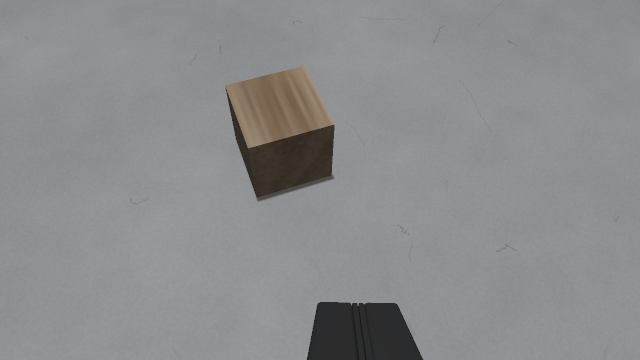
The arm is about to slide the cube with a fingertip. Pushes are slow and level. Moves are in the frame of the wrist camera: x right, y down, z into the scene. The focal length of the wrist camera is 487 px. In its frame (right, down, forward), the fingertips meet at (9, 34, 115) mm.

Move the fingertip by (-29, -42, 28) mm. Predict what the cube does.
It slides, and turns clockwise by about 30° (seen from above).
